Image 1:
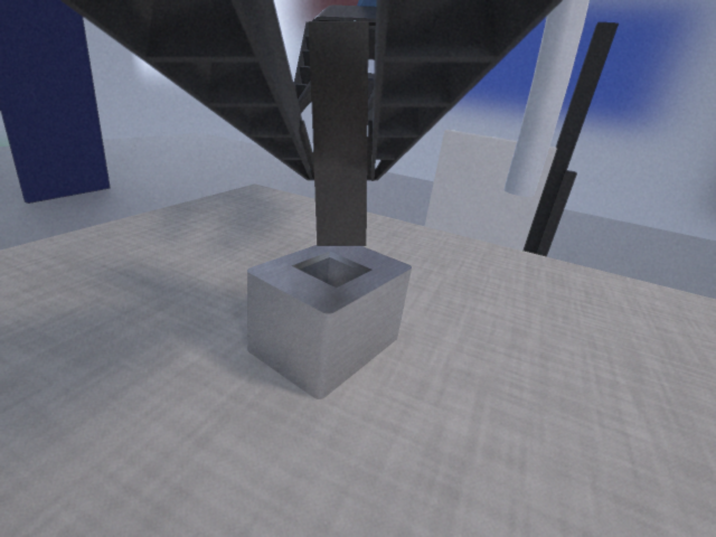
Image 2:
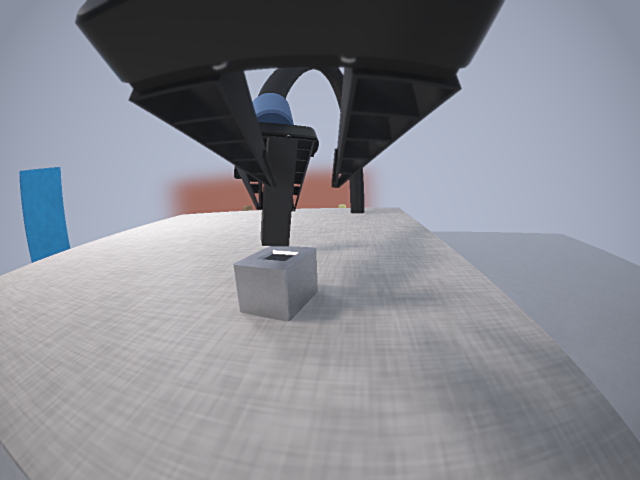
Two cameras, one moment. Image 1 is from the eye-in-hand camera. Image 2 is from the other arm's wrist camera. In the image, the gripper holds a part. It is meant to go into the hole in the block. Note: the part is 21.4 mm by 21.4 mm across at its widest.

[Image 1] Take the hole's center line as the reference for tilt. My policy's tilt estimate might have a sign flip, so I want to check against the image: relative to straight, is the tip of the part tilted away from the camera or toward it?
The tip is tilted toward the camera.

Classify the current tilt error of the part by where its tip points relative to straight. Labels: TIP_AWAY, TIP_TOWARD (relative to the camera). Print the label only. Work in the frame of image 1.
TIP_TOWARD

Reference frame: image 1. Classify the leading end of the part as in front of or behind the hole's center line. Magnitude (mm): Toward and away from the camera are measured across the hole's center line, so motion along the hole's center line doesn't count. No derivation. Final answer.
Behind, 4.8 mm

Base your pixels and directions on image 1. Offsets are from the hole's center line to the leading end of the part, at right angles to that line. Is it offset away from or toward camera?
Away

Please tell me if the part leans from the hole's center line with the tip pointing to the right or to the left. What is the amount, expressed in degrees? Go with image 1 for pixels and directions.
Right, 6.8 degrees

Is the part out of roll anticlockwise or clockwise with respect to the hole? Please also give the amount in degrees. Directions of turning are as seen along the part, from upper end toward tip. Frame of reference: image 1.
Anticlockwise, 35.5 degrees
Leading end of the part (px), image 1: [343, 239]
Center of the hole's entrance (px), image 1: [332, 267]
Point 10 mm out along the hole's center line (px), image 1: [334, 247]
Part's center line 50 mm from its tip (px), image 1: [341, 121]
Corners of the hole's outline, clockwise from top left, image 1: [297, 266], [330, 253], [366, 269], [335, 284]
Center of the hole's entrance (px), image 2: [278, 255]
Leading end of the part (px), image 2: [274, 242]
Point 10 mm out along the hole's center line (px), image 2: [277, 244]
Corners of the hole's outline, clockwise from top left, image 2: [259, 258], [273, 251], [296, 252], [284, 260]
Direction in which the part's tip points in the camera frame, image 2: [-0.10, 0.95, 0.30]
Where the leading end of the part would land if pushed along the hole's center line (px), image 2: [275, 257]
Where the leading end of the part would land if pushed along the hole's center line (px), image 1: [340, 264]

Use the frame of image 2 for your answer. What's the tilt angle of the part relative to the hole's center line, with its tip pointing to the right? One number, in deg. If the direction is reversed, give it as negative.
-7.3

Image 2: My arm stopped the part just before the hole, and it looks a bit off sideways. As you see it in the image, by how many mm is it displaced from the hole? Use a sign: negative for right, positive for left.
+2.7 mm
